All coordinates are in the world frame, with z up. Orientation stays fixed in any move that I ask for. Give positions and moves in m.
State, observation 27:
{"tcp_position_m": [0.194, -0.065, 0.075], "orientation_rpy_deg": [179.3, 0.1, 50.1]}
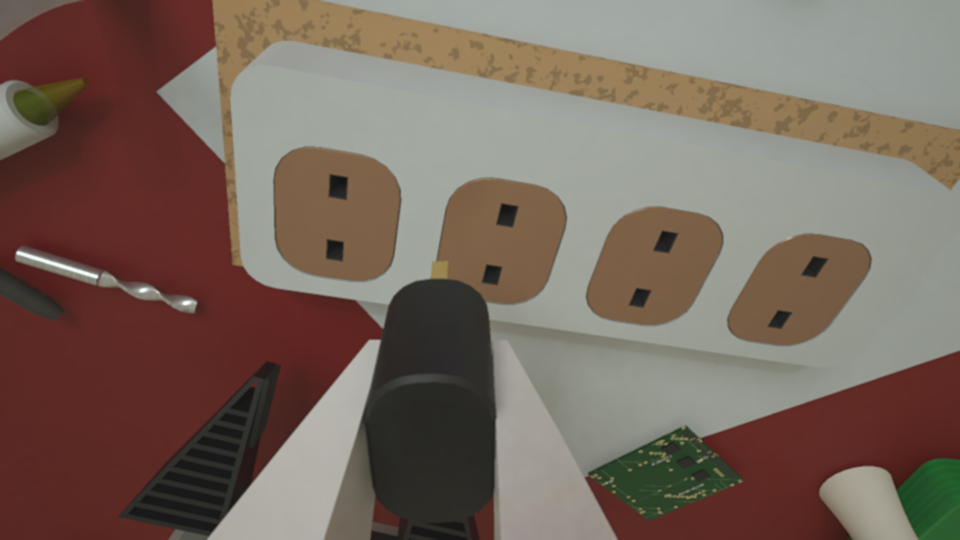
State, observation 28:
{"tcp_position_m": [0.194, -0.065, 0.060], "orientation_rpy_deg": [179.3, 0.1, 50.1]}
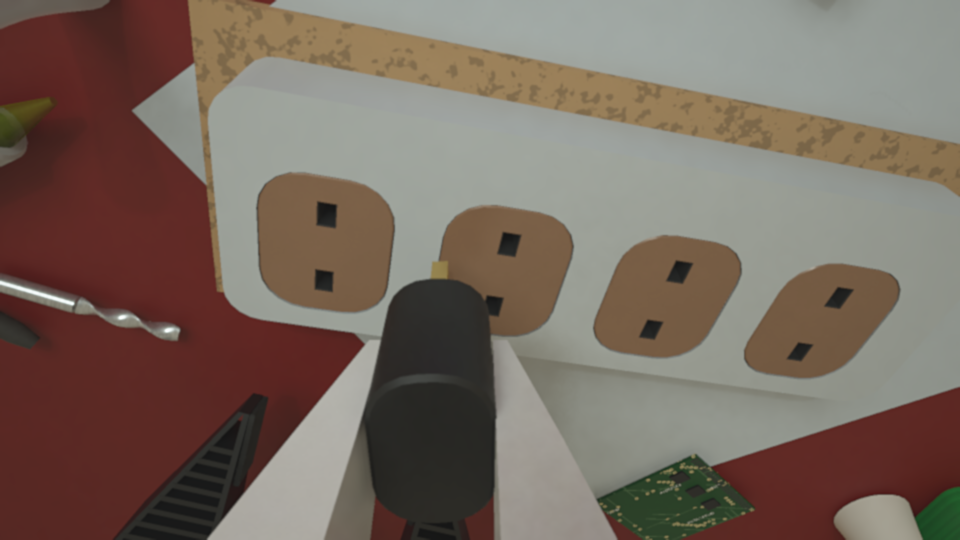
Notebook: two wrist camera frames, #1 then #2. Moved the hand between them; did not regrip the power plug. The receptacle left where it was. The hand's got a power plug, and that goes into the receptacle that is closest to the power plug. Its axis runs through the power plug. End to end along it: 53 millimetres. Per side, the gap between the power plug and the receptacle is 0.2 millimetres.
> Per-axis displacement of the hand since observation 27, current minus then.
[0.000, 0.000, -0.015]
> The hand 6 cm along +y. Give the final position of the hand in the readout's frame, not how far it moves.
[0.194, -0.005, 0.060]
